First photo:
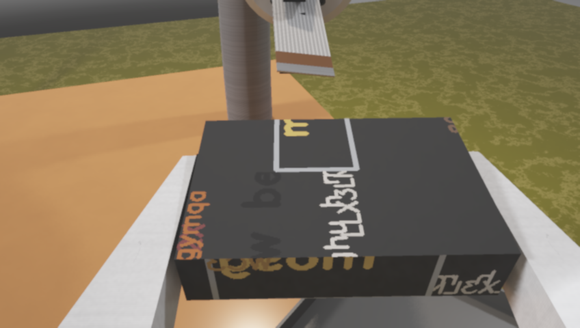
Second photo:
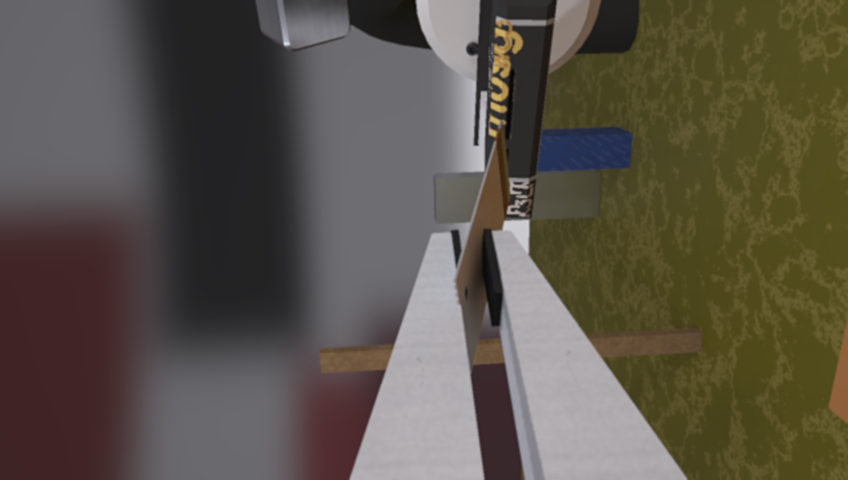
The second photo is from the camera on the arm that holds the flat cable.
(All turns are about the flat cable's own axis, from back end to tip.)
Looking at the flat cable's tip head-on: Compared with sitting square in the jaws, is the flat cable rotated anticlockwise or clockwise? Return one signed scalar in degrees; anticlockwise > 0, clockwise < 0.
-9
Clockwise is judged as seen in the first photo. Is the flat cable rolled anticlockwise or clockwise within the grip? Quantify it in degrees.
9° clockwise
